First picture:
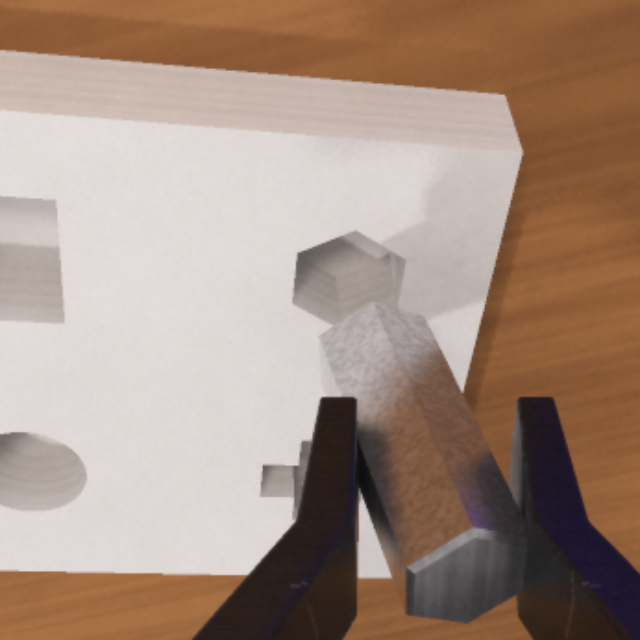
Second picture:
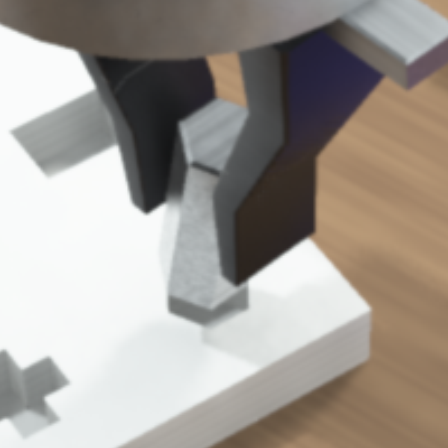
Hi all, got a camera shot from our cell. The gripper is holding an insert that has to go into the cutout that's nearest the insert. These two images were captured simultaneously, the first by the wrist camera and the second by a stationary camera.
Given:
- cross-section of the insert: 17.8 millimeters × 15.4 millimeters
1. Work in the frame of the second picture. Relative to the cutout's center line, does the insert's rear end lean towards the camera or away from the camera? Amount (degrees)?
Towards, 8°
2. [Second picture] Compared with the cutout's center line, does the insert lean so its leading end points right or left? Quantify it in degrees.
Left, 7°
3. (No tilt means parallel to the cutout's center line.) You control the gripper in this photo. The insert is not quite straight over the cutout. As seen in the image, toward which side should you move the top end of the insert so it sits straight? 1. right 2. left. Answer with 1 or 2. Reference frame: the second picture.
2
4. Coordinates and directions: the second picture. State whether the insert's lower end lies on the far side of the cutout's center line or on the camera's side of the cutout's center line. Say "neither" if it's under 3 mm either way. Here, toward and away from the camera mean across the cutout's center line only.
Camera's side
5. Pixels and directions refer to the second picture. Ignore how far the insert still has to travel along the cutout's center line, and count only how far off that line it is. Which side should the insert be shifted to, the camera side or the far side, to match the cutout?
The far side, 4.0 mm.
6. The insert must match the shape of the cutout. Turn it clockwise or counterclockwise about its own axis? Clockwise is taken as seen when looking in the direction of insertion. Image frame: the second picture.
Clockwise
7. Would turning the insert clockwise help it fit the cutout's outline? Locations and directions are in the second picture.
Yes.
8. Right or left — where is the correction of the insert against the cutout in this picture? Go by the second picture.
Right
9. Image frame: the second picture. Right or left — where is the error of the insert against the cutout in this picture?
Left
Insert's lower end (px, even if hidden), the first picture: [371, 347]
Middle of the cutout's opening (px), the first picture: [348, 282]
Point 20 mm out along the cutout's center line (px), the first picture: [357, 373]
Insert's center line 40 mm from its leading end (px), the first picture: [460, 556]
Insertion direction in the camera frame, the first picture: [-0.09, -0.71, 0.70]
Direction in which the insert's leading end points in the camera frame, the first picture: [-0.28, -0.68, 0.68]
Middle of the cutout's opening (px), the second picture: [207, 291]
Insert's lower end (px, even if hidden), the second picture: [201, 270]
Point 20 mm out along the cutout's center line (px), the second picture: [204, 223]
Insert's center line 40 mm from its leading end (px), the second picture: [225, 150]
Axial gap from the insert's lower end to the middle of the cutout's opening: 11.1 mm
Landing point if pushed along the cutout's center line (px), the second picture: [203, 307]
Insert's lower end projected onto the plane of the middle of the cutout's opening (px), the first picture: [365, 298]
